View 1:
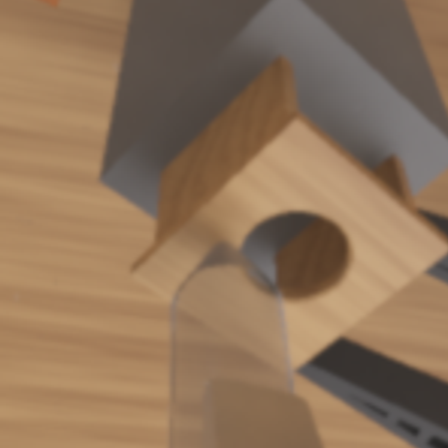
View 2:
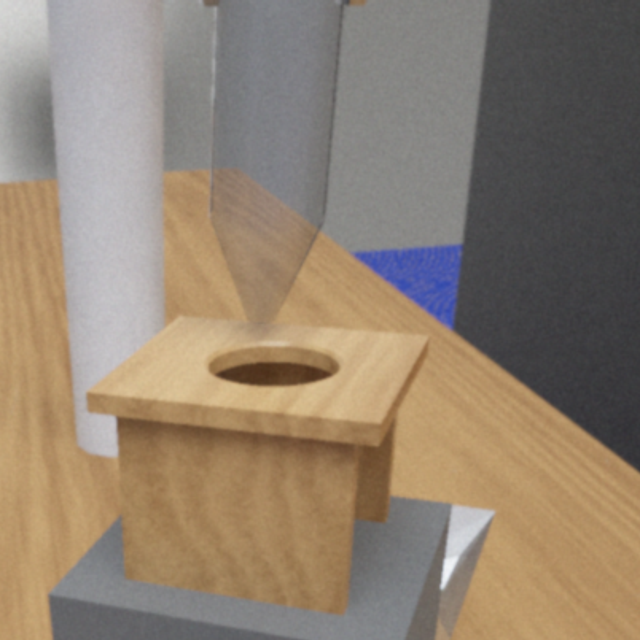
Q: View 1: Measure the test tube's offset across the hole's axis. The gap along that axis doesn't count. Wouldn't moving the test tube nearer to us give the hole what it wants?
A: No
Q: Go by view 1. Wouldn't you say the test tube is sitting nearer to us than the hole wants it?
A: Yes
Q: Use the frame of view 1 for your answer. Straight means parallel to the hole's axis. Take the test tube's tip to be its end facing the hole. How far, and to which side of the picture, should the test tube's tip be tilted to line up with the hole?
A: 2° to the right
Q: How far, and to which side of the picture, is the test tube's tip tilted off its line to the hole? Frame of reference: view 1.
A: 2° to the left
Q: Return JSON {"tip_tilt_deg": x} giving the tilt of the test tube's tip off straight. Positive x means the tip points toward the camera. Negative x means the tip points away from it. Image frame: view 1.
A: {"tip_tilt_deg": -2}
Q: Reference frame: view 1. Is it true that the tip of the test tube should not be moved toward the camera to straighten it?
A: No
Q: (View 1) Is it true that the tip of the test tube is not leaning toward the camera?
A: Yes
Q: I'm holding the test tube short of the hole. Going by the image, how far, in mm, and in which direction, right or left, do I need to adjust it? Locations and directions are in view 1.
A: 12.1 mm, right
